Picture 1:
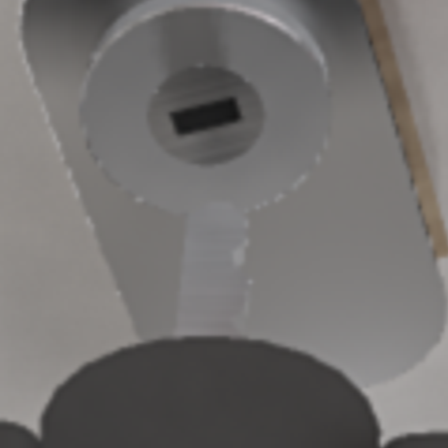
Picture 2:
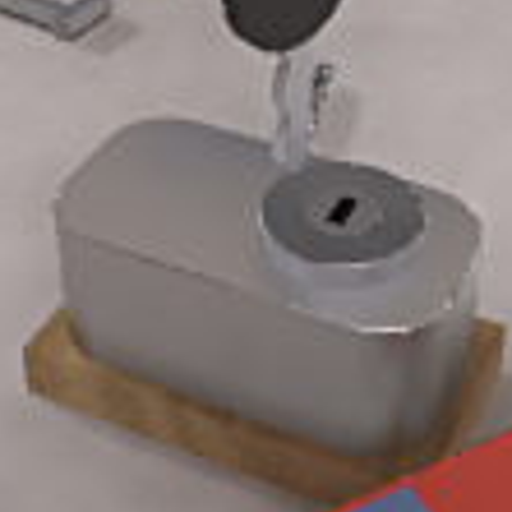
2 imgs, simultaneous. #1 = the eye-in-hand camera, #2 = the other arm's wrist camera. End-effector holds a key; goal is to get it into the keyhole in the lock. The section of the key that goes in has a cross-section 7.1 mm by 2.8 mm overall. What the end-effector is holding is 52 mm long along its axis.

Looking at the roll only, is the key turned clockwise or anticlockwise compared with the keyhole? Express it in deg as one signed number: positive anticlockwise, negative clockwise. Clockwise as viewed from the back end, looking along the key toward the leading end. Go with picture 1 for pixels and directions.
-18
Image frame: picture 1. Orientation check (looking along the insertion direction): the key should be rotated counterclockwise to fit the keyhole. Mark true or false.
True
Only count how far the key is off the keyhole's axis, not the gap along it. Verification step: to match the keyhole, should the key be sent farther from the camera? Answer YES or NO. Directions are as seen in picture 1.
NO
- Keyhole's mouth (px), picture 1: [205, 116]
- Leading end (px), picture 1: [220, 213]
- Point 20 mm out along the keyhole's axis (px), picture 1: [199, 206]
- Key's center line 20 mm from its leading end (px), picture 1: [215, 317]
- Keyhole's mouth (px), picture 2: [341, 210]
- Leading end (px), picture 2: [290, 167]
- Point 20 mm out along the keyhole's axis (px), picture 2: [345, 114]
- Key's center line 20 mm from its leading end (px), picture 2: [291, 69]
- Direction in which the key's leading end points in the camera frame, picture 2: [0.00, 0.81, 0.58]
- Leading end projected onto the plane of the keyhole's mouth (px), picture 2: [290, 190]
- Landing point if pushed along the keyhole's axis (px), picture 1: [221, 191]
